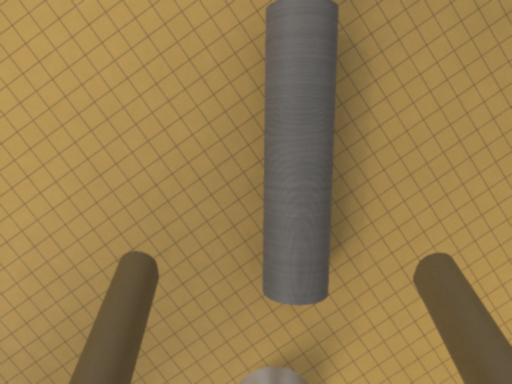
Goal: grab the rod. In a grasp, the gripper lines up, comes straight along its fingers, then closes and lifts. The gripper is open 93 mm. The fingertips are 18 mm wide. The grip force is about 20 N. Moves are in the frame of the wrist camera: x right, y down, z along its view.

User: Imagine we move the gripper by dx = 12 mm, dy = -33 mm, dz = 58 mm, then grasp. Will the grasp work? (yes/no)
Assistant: no

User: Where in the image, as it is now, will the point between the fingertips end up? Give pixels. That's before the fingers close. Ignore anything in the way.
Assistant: (301, 183)

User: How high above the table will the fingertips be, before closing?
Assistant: 41 mm
